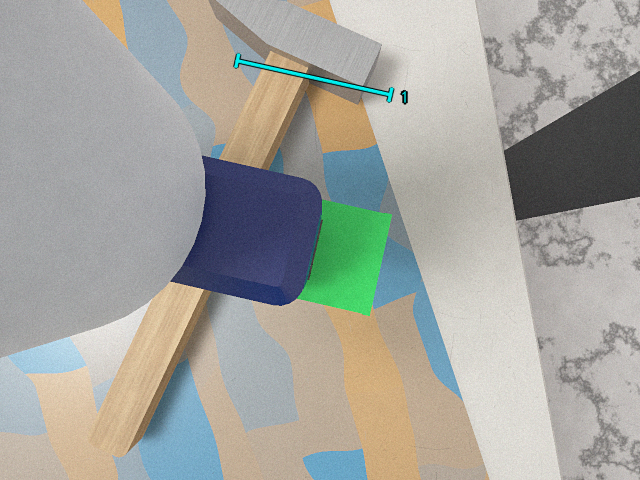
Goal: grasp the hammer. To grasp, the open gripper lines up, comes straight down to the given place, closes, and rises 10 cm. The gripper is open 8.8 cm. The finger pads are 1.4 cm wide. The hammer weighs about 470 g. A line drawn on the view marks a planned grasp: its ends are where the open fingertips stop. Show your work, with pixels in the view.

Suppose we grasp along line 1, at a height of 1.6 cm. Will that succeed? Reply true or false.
Open fingertips: (237, 60) and (390, 94)
Way in: clear.
The fingers overlap it by 0.9 cm from their tips.
Width at the pads: 5.8 cm
Once gripped, the pads press on it about 10° from head-on.
Weight: about 470 g
Center of mass: (291, 74), 1.7 cm horizontally from the middle of where it's gripped
The pads can hold that.
Answer: true
